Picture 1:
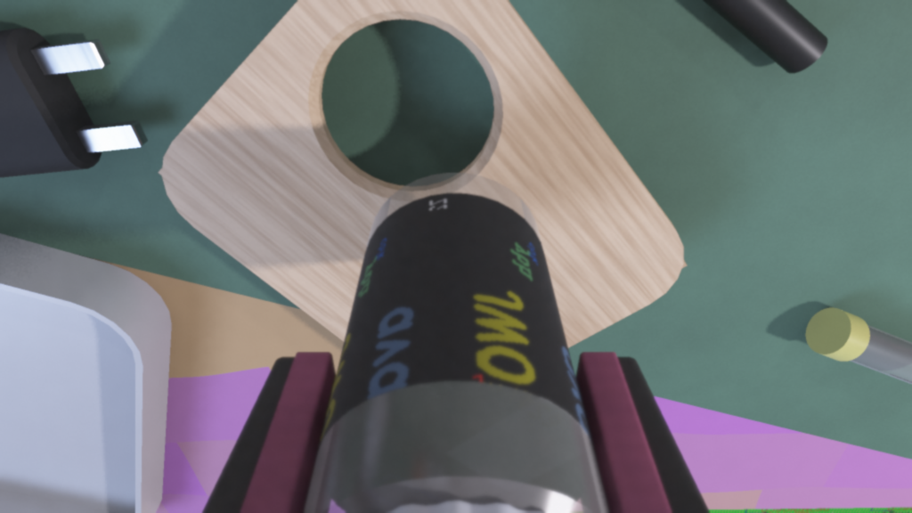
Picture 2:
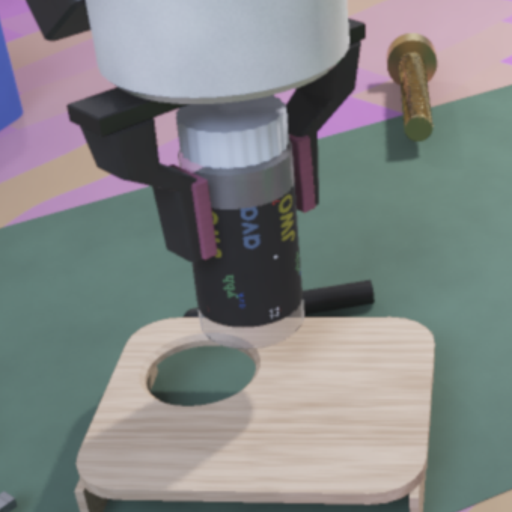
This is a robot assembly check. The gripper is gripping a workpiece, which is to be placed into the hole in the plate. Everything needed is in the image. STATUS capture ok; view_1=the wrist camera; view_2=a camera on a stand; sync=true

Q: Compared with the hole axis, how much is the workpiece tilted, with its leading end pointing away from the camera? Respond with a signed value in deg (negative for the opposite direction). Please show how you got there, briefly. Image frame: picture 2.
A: Leading end at (252,323)
50 mm back along its center line: (240,200)
If it were straight, that would be at (235,202)
The difference has a component of 1.4 px further from the camera
At about 1.4 px/mm, that's 1.4 / 1.4 = 1.0 mm
Its rear end leans asin(1.0 / 50) = 1° that way, so its leading end points nearer to the camera
=> -1
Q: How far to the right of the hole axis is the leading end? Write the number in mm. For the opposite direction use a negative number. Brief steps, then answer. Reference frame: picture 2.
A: Leading end at (252,323), hole at (200,368)
Gap along the axis ≈ 23.5 mm
Pushed straight in, it lands at (260,375)
Its miss has a component of 58.3 px to the right
Scale that way ≈ 2.66 px/mm
Offset = 58.3 / 2.66 = 21.9 mm
=> 21.9
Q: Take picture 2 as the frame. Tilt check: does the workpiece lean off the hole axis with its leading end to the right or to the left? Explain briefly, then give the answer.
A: Leading end at (252,323)
50 mm back along its center line: (240,200)
If it were straight, that would be at (235,202)
The difference has a component of 5.4 px to the right
At about 2.96 px/mm, that's 5.4 / 2.96 = 1.8 mm
Its rear end leans asin(1.8 / 50) = 2° that way, so its leading end points to the left
=> Left
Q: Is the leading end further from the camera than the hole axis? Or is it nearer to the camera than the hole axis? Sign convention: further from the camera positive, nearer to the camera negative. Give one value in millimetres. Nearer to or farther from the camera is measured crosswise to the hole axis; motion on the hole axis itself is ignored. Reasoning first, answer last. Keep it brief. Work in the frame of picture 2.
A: Picture 2: leading end at (252,323), hole at (200,368)
Picture 1: leading end at (454,244), hole at (405,116)
Let g be the gap along the axis, d the offset away from picture 2's camera, and s the offset to the right in picture 2
s ≈ 21.9 mm
In picture 2 it looks 12.5 mm out along the axis: 0.81 g + 0.58 d - 0.02 s = 12.5
In picture 1 it looks 22.9 mm out along the axis: 0.37 g - 0.91 d + 0.21 s = 22.9
Solving: g = 23.5 mm, d = -10.5 mm
=> -10.5
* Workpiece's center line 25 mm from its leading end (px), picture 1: (455,319)
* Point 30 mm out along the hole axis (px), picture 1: (388,171)
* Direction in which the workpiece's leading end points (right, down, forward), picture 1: [-0.01, -0.58, 0.82]
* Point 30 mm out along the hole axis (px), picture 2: (188,302)
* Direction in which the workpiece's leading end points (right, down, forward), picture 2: [0.04, 0.83, 0.55]
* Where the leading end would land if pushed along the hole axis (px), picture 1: (458,194)
